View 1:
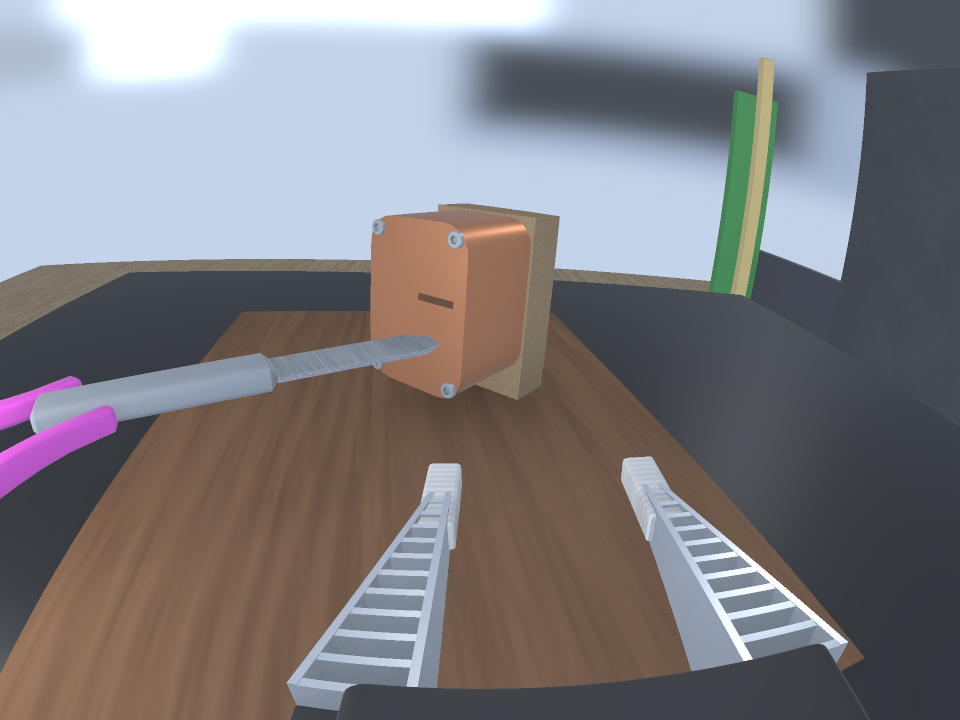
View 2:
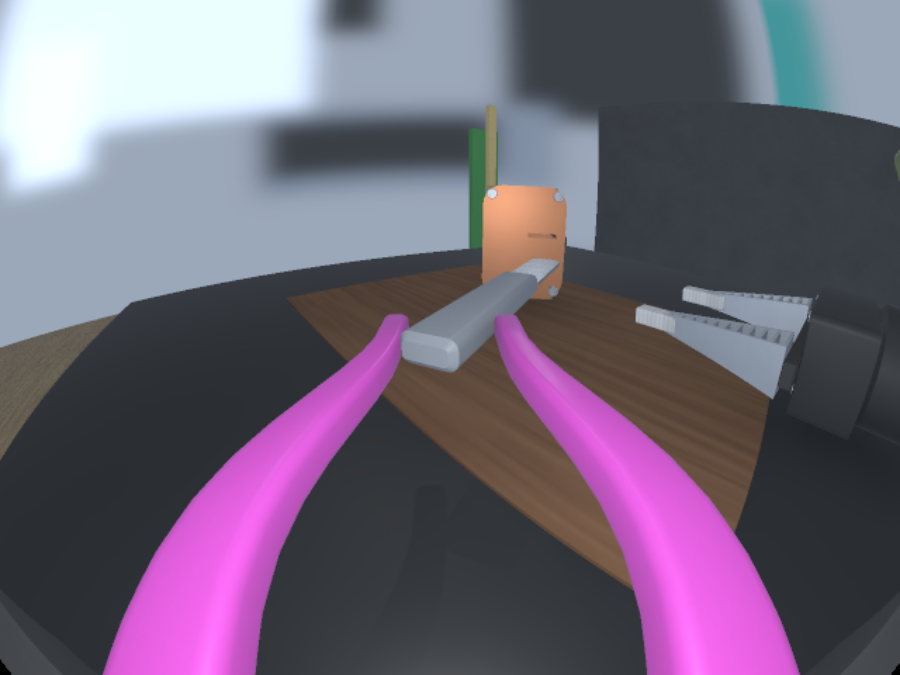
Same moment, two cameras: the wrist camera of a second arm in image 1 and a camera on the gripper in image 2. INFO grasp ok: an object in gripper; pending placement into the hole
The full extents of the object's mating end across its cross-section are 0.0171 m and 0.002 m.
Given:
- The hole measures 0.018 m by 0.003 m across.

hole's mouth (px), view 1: (435, 300)
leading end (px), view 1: (434, 341)
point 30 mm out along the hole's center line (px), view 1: (378, 316)
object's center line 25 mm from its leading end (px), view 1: (375, 351)
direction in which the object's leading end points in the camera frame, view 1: [0.82, -0.16, 0.54]
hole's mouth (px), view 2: (542, 236)
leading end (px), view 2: (548, 260)
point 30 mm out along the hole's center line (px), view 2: (548, 241)
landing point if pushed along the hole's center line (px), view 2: (547, 259)
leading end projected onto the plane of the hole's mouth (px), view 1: (441, 338)
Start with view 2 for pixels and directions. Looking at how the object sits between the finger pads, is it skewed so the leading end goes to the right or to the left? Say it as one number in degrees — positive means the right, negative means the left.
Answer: 26.9
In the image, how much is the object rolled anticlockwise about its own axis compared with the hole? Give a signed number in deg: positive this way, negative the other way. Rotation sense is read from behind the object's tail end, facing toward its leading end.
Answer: 0.0
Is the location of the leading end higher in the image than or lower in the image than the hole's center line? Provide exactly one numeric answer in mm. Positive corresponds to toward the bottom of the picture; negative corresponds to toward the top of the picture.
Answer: 14
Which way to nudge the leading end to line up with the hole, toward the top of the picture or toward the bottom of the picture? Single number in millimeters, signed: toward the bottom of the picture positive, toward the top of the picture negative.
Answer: -14
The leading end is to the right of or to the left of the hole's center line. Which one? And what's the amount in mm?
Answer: 4 mm right
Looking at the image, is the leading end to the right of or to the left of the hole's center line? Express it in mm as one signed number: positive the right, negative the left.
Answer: 4
